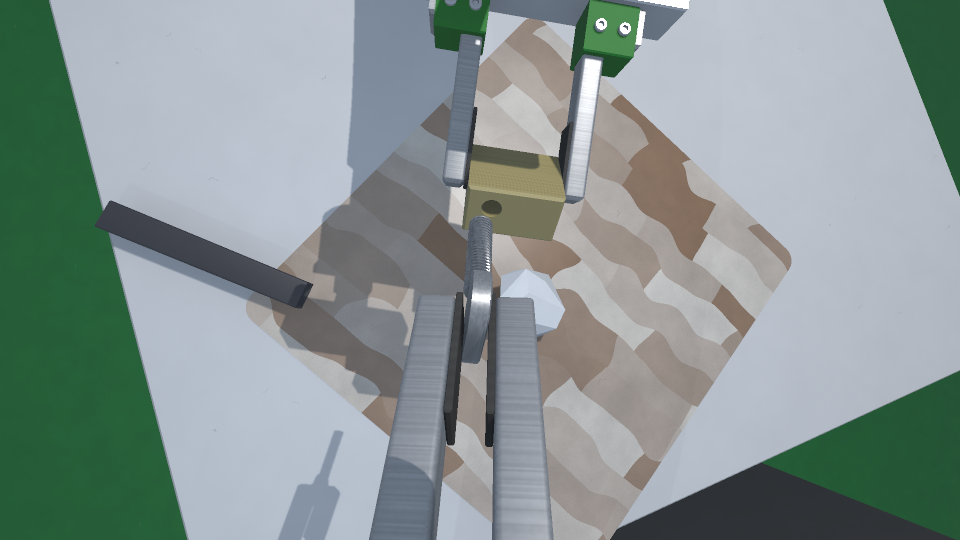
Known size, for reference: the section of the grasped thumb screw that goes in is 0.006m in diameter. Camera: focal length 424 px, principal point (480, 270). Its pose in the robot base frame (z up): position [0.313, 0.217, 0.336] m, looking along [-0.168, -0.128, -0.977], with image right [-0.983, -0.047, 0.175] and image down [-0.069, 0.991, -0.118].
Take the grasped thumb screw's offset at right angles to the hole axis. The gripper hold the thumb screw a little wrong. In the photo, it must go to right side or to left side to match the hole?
Right side
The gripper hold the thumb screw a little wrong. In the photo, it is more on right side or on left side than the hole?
Left side
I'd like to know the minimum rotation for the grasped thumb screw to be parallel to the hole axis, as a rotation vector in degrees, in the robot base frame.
[0, 0, 0]
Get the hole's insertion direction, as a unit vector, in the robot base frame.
[-0.11, -0.78, -0.62]
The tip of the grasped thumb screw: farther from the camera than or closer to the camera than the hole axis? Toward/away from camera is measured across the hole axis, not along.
Closer
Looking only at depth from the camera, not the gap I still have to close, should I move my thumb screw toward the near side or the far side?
Toward the far side.
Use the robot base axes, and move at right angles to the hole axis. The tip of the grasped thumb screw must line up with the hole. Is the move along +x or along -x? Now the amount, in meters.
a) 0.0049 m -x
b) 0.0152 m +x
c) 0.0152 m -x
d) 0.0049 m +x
a
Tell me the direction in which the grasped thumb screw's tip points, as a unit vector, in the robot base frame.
[-0.11, -0.78, -0.62]
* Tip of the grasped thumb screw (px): (480, 224)
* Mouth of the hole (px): (491, 208)
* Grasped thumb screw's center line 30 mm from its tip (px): (475, 316)
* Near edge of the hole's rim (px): (491, 200)
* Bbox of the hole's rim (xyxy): [481, 200, 501, 217]
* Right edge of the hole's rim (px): (501, 209)
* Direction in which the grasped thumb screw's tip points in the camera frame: [0.04, -0.69, 0.72]
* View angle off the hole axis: 35°
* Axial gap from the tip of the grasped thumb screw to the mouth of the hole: 0.0273 m
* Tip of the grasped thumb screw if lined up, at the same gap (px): (489, 267)
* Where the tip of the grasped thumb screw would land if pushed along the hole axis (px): (484, 168)
